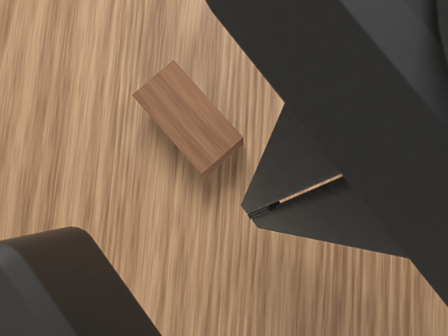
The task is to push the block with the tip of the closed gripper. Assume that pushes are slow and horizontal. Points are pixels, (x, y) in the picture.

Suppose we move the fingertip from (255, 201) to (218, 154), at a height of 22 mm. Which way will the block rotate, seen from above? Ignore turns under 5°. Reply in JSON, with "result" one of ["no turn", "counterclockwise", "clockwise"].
{"result": "no turn"}
